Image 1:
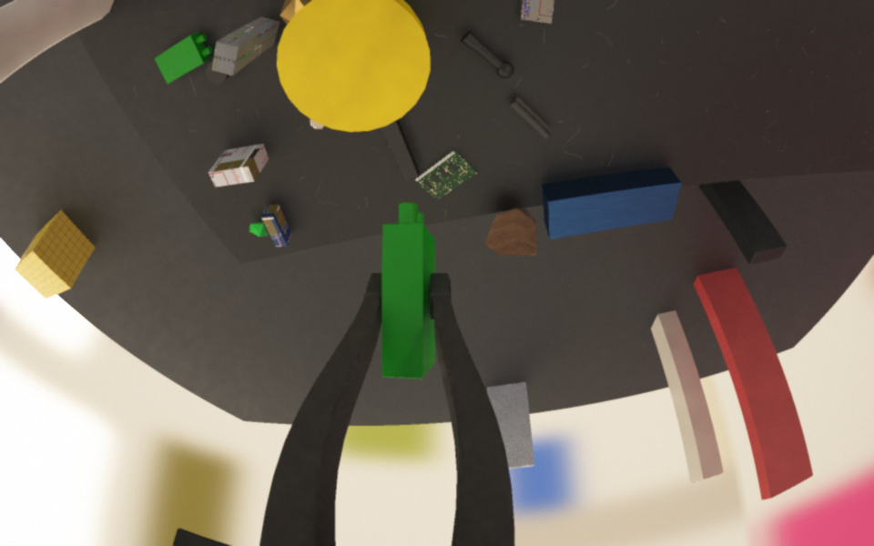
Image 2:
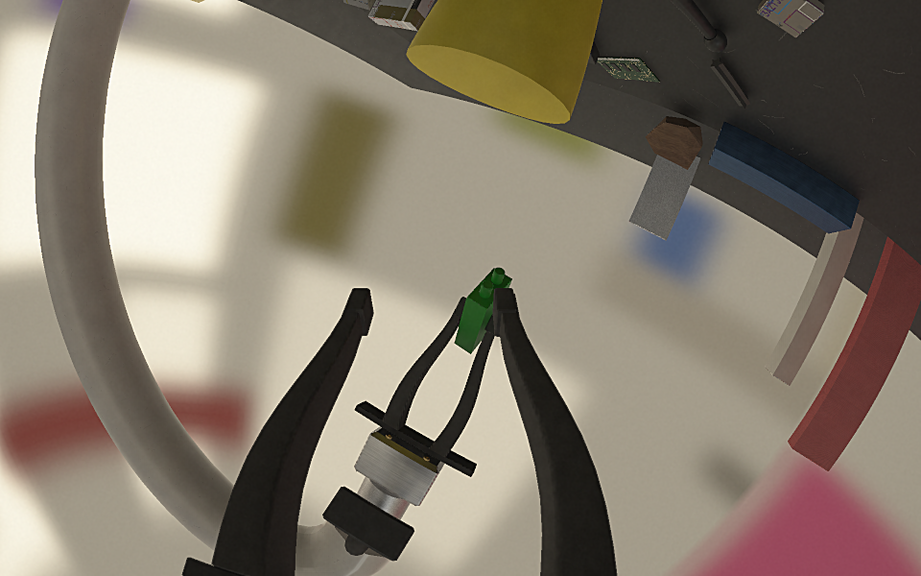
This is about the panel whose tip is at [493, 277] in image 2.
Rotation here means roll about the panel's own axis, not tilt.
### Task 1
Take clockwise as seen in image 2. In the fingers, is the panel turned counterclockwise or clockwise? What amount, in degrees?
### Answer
7° clockwise
